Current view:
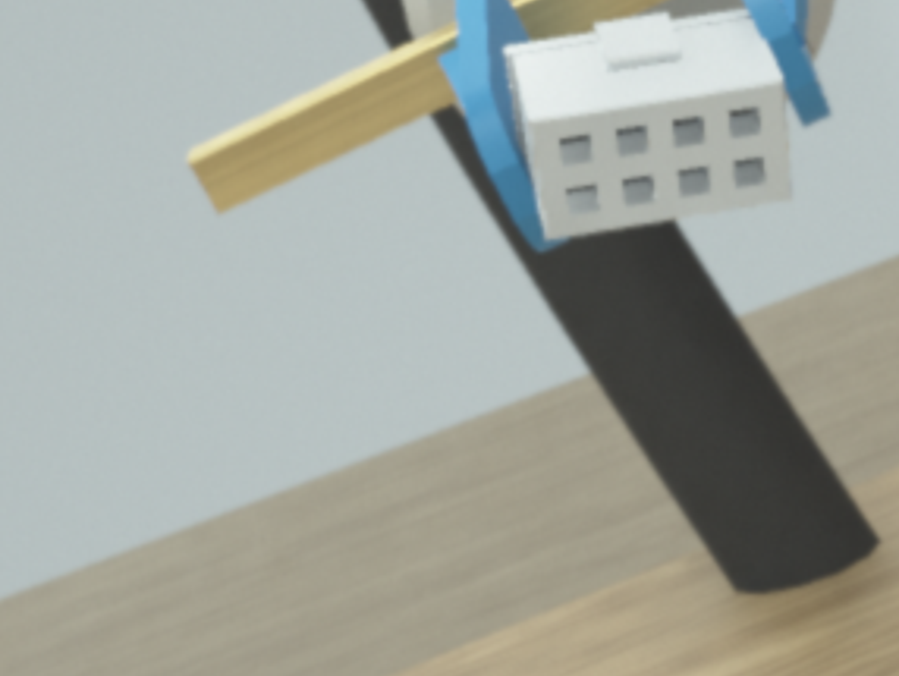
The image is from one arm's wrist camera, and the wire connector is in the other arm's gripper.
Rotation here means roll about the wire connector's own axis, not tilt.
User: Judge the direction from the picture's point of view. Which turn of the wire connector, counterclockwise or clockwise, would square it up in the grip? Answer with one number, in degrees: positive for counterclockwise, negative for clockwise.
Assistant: +19
